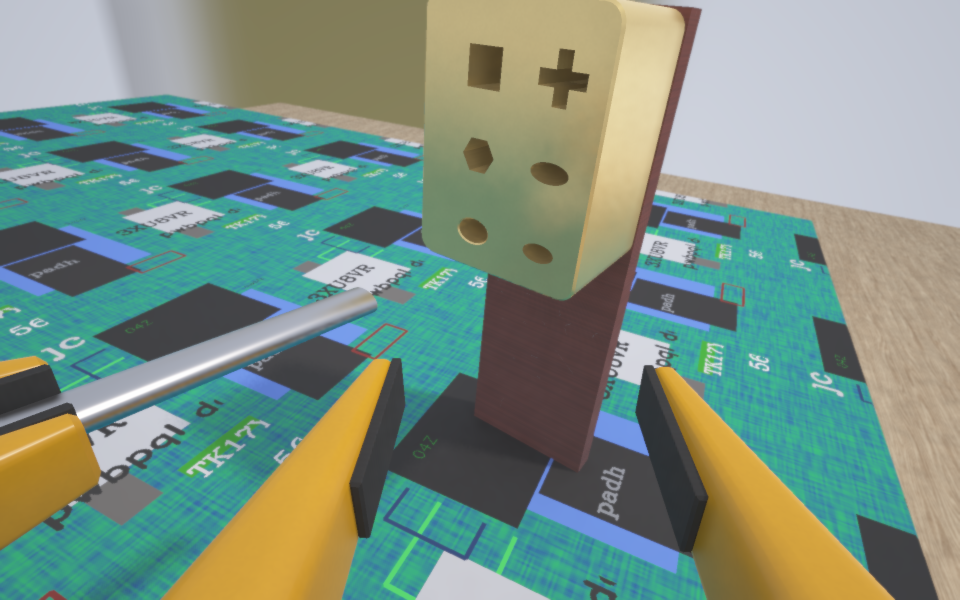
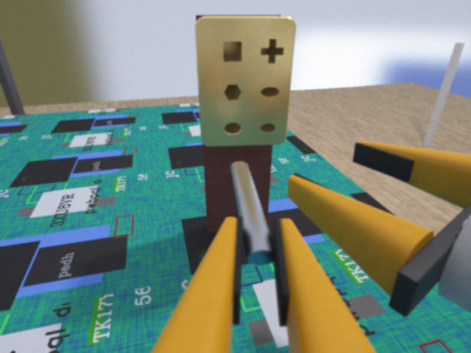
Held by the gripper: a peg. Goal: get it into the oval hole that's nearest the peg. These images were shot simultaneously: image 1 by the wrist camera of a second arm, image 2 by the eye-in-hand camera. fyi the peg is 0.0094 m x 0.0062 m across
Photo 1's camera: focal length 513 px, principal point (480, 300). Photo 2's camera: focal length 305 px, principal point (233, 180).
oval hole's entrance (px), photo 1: (472, 231)
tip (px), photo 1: (364, 299)
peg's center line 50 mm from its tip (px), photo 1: (149, 383)
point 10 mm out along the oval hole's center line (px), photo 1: (452, 240)
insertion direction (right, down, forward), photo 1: [0.58, -0.36, 0.73]
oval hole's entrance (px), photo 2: (232, 128)
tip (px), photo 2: (239, 166)
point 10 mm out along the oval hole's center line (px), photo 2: (233, 134)
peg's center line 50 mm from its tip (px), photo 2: (251, 214)
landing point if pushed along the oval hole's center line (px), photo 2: (233, 136)
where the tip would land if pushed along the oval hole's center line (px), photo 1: (471, 247)

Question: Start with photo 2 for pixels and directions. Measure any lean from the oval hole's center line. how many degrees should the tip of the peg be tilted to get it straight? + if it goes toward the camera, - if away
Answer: +5°

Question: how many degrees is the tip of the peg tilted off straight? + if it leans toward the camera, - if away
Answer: -5°

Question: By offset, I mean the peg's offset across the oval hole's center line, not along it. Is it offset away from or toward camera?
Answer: Away

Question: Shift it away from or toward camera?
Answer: Toward

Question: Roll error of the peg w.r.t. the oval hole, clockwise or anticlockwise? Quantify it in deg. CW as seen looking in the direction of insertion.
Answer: 0°

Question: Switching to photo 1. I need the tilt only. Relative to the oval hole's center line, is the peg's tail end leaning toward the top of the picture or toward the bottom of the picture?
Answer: up

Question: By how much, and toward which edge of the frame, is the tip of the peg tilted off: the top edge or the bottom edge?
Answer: 4° toward the bottom edge
